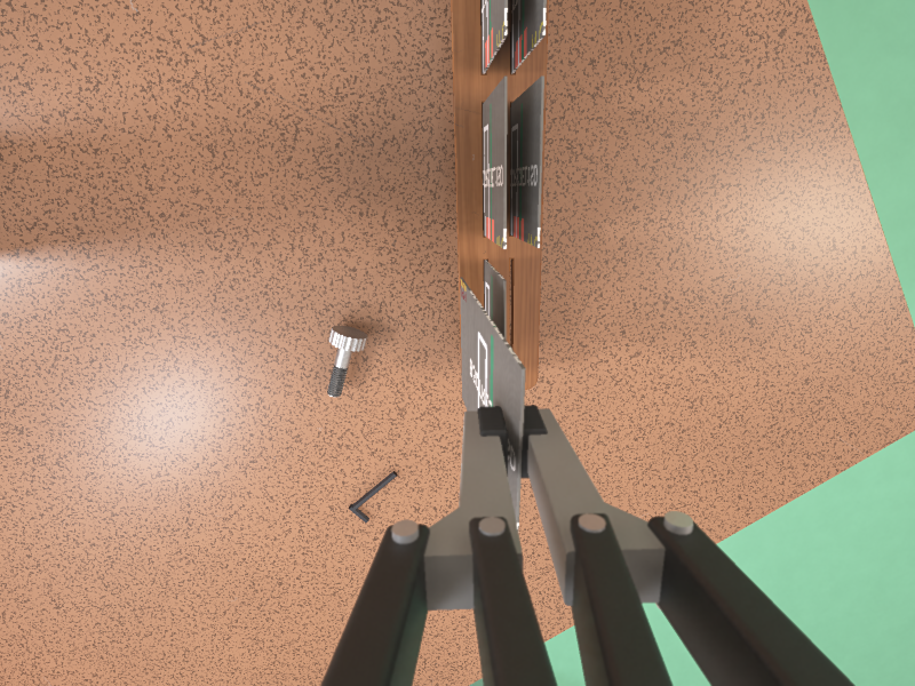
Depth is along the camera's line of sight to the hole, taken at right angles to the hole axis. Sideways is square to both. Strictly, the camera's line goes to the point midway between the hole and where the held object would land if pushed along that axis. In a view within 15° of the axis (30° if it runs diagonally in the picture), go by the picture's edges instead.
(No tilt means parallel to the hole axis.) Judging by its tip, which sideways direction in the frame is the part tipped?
Left
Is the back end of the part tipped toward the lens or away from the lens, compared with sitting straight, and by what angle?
Away from the lens, 6°
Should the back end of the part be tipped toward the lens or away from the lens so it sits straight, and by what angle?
Toward the lens, 6°
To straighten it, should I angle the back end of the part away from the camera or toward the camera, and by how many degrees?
Toward the camera, 6 degrees
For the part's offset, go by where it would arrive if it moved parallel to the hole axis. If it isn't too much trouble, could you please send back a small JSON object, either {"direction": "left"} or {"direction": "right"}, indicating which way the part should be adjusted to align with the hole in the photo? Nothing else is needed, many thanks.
{"direction": "right"}
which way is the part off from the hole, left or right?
left
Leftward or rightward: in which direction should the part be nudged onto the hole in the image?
Rightward
